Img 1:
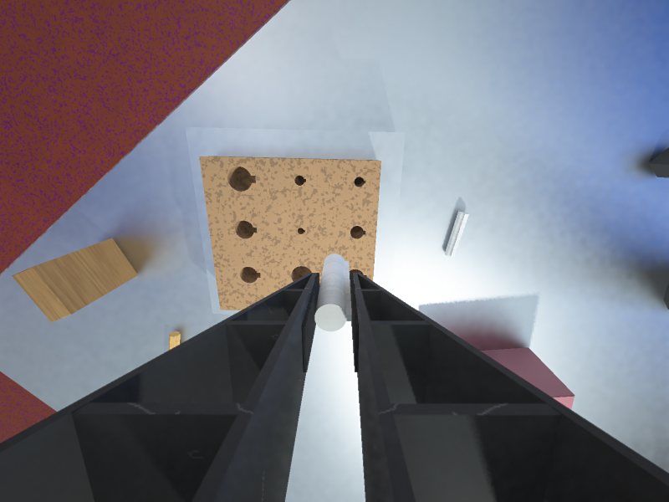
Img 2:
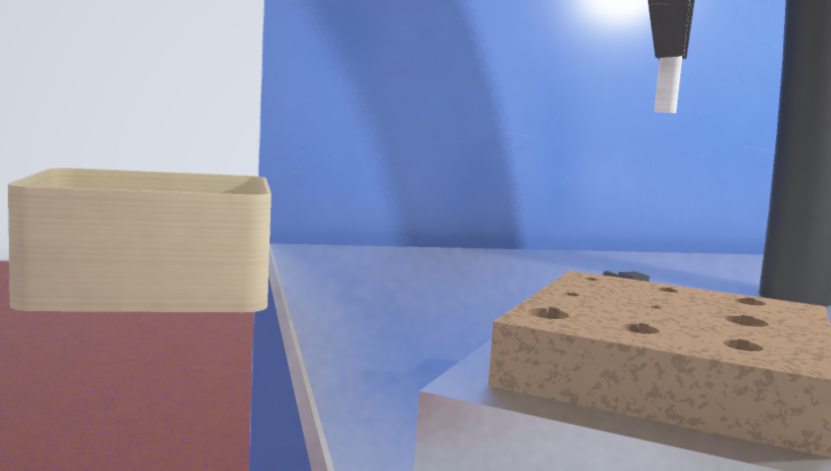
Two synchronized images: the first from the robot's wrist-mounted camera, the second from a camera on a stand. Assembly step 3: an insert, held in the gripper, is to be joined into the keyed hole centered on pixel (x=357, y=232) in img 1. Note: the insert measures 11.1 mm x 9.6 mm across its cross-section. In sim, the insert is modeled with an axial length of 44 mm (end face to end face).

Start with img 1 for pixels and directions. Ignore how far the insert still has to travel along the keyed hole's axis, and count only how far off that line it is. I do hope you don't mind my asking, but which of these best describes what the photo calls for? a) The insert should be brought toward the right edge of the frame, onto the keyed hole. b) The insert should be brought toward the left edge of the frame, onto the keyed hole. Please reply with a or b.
a

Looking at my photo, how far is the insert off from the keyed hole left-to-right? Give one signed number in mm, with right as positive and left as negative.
-14 mm

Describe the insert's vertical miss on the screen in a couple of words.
Too far up

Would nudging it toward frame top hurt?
Yes
